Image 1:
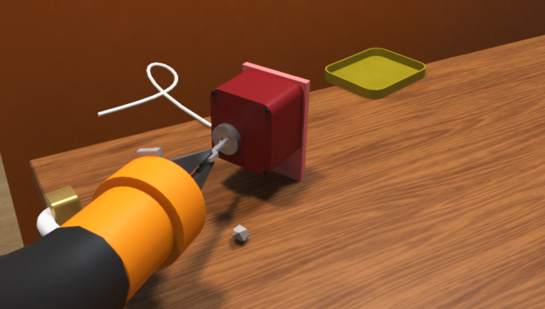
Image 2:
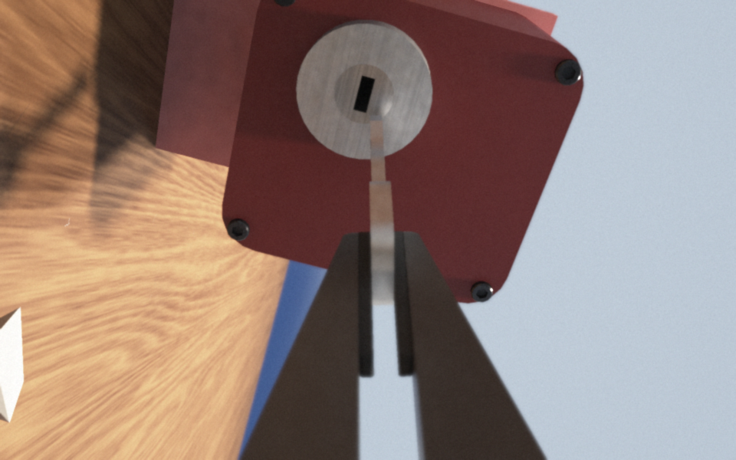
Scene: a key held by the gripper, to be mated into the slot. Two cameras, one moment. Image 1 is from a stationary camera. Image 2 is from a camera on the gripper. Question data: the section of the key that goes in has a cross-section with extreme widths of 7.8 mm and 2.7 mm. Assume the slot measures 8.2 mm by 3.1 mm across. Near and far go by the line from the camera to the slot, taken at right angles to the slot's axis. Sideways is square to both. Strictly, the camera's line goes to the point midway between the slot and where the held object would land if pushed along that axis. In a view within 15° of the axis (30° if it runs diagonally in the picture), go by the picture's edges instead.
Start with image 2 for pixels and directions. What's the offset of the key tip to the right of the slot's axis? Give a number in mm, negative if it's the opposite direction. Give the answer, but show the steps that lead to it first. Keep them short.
Leading end at (375, 119), slot at (364, 94)
Gap along the axis ≈ 3.5 mm
Pushed straight in, it lands at (376, 115)
Its miss has a component of 12.2 px to the right
Scale that way ≈ 4.32 px/mm
Offset = 12.2 / 4.32 = 2.8 mm
Answer: 2.8
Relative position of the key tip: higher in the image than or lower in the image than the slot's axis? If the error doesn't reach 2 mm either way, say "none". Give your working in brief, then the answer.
Leading end at (375, 119), slot at (364, 94)
Gap along the axis ≈ 3.5 mm
Pushed straight in, it lands at (376, 115)
Its miss has a component of 21.1 px toward the bottom of the picture
Scale that way ≈ 4.26 px/mm
Offset = 21.1 / 4.26 = 5.0 mm
Answer: lower
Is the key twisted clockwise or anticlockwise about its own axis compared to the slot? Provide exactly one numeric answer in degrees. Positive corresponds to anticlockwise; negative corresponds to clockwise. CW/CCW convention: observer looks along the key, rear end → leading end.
15
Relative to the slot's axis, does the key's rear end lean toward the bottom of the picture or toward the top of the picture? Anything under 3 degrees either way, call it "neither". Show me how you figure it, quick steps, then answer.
Leading end at (375, 119)
50 mm back along its center line: (382, 270)
If it were straight, that would be at (363, 204)
The difference has a component of 69.5 px toward the bottom of the picture
At about 5.49 px/mm, that's 69.5 / 5.49 = 12.7 mm
Its rear end leans asin(12.7 / 50) = 15° that way, so its leading end points toward the top of the picture
Answer: down
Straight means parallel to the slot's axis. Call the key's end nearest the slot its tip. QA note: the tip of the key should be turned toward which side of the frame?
Right
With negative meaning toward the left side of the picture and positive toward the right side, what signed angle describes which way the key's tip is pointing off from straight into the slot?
-3°
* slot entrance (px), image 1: (224, 140)
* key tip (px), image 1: (225, 139)
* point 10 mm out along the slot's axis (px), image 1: (218, 144)
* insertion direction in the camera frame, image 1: [0.55, -0.44, 0.71]
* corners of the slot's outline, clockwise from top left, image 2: (361, 75), (375, 78), (366, 113), (353, 109)
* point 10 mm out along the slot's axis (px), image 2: (361, 105)
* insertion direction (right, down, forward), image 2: [0.05, -0.42, 0.90]
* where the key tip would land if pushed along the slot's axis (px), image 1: (227, 138)
